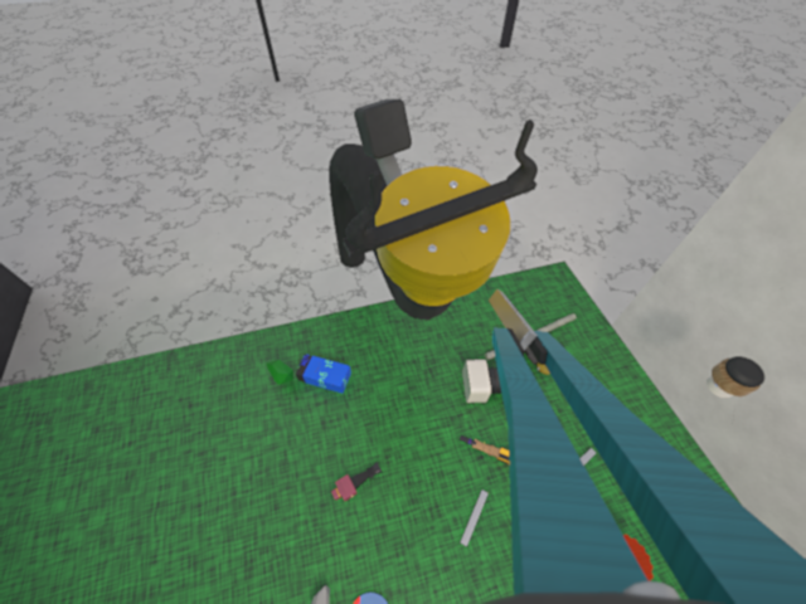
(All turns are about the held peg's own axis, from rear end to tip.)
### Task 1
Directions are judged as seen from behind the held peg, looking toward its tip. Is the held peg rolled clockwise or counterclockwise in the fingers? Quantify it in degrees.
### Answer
Clockwise, 31 deg

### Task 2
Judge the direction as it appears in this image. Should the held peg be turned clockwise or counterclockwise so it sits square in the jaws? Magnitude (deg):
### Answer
Counterclockwise, 31 deg

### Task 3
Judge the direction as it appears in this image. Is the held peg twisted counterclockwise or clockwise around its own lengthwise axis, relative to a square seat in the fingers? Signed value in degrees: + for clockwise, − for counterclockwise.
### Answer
31

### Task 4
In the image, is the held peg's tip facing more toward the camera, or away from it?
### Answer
Away

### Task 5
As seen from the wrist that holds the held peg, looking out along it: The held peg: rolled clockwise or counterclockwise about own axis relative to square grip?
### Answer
Clockwise
